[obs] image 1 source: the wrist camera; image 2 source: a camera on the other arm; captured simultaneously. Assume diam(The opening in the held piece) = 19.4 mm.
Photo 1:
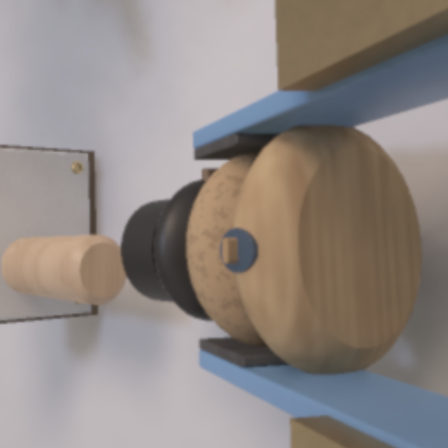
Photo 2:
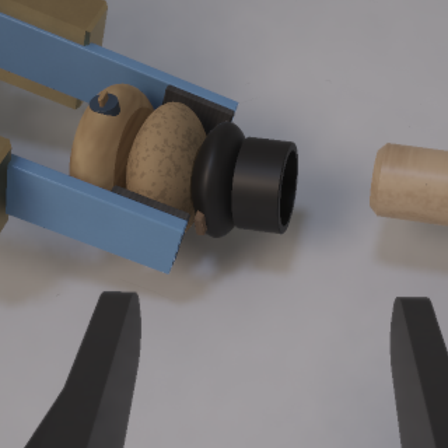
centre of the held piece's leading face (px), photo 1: x=160, y=250
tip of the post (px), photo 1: x=103, y=269
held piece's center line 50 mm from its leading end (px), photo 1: x=359, y=246
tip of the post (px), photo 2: x=374, y=178
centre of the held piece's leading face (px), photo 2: x=288, y=188
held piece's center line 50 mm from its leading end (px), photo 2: x=101, y=164
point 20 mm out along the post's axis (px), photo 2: x=296, y=167
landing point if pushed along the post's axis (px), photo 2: x=370, y=200
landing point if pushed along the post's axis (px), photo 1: x=110, y=250

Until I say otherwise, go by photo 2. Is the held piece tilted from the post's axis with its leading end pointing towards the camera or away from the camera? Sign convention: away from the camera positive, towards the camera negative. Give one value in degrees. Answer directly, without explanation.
0

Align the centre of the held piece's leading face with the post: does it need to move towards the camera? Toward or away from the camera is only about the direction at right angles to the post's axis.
no

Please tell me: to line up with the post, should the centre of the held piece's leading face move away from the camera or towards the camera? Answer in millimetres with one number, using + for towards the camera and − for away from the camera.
-1.7

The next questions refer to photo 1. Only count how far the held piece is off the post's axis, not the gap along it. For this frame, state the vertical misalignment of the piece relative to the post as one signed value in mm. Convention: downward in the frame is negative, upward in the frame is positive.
+5.2 mm

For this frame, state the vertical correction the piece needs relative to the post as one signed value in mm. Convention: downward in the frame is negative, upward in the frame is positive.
-5.2 mm
